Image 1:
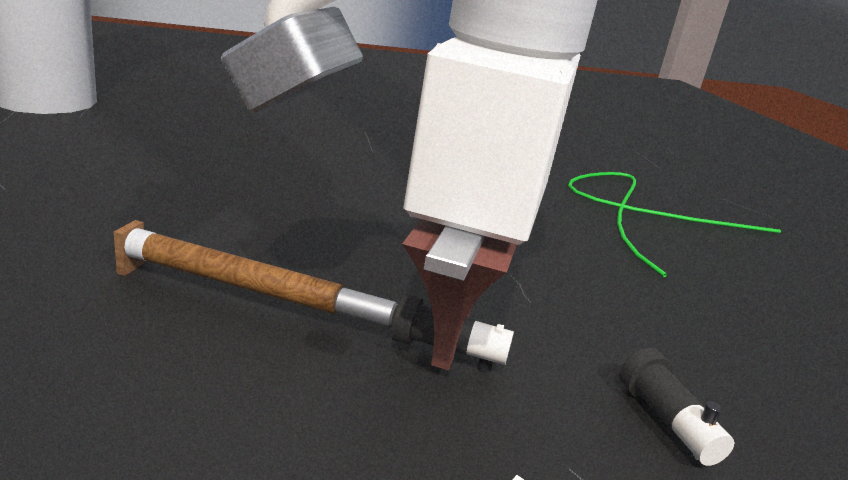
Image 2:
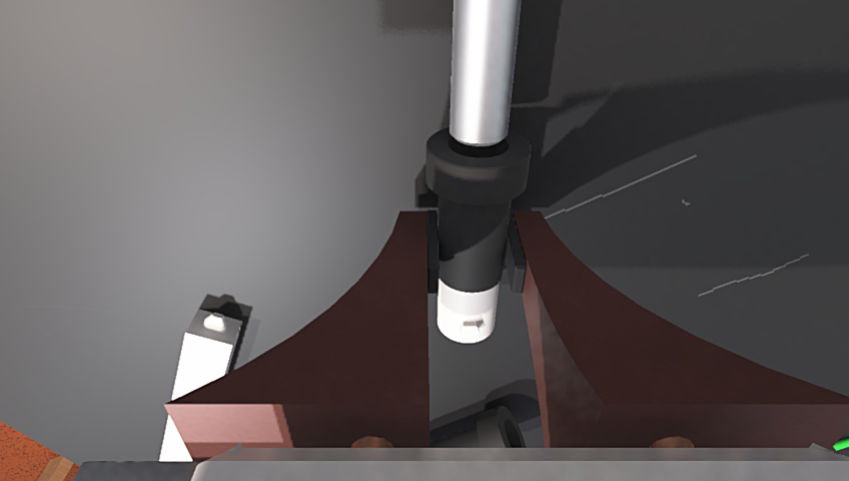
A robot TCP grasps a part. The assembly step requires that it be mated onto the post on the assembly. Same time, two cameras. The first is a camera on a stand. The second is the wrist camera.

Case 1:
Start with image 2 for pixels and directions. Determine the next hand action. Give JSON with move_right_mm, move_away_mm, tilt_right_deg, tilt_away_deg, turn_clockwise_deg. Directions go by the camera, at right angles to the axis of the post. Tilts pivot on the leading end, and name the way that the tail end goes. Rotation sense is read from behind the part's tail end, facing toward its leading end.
{"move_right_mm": -0.1, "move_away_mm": -0.4, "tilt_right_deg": 0, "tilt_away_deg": 0, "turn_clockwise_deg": 0}
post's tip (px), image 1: (394, 315)
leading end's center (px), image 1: (399, 316)
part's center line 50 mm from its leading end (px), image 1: (507, 347)
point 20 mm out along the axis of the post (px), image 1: (437, 327)
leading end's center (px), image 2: (478, 144)
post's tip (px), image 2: (478, 136)
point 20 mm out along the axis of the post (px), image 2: (472, 218)
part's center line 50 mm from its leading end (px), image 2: (466, 318)
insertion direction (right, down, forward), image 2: [0.00, -0.82, -0.58]
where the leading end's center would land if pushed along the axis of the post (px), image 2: (478, 135)
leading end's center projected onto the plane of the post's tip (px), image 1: (394, 315)
